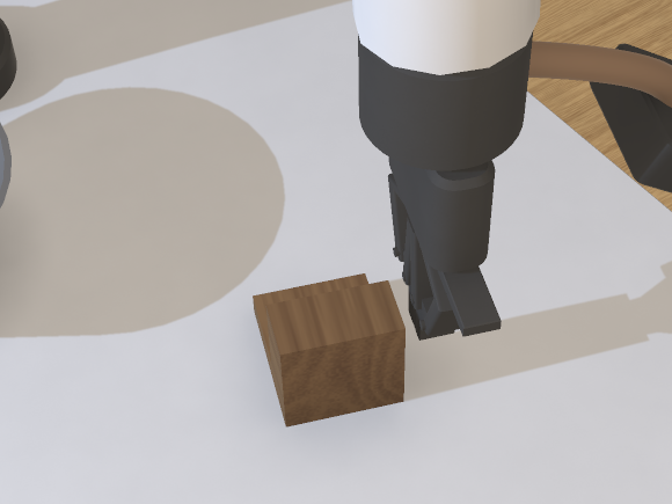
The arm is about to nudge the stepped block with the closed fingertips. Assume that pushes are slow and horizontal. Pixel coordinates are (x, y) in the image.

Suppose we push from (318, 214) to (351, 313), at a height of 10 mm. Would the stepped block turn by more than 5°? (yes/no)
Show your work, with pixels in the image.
In the image, it goes mostly down.
The center of mass is at (332, 347). Projected to the push's height, it's at (332, 363).
The push's line passes right of the center of mass.
Pushing down, right of the center of mass, turns it clockwise.
Answer: yes
